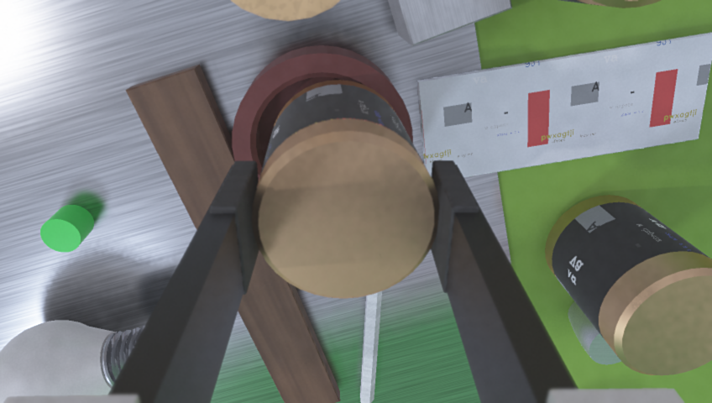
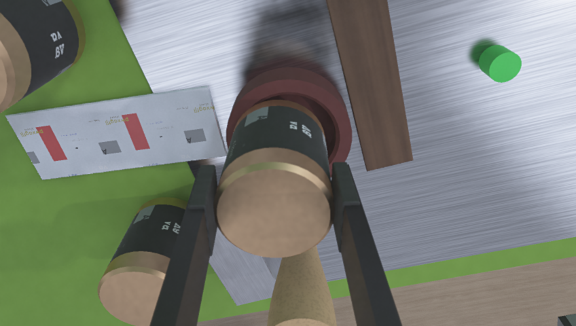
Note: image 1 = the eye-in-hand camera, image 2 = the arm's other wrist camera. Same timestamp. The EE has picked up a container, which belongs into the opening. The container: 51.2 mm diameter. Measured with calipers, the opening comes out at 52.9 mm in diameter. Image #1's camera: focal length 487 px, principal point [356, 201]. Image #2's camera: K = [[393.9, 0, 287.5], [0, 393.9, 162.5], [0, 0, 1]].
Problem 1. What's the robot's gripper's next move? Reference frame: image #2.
Shift the container 5.5 mm right and 0.8 mm towards the camera. Then guide it straight in.
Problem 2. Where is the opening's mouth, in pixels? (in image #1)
[323, 146]
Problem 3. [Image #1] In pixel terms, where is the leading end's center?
[337, 144]
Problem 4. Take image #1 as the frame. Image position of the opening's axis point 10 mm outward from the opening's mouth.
[324, 155]
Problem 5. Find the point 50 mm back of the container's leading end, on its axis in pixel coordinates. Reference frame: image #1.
[344, 199]
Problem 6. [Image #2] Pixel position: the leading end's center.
[279, 141]
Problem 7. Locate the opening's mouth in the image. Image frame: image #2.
[288, 140]
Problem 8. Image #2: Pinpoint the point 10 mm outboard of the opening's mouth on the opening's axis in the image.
[288, 148]
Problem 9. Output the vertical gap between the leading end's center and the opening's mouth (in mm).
0.2 mm
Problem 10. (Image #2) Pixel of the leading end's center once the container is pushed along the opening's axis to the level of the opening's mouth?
[279, 140]
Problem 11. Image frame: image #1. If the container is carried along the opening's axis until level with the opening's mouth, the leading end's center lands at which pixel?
[337, 144]
